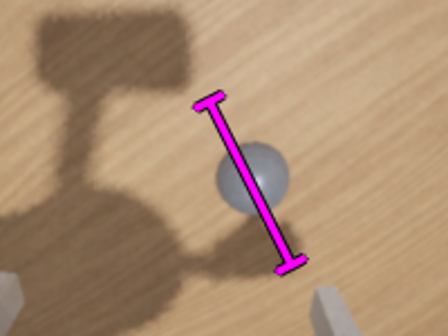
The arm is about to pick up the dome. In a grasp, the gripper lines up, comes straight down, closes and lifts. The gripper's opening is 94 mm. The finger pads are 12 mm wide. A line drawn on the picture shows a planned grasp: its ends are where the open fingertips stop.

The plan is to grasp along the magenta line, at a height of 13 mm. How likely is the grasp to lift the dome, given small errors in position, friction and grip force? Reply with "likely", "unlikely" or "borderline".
unlikely
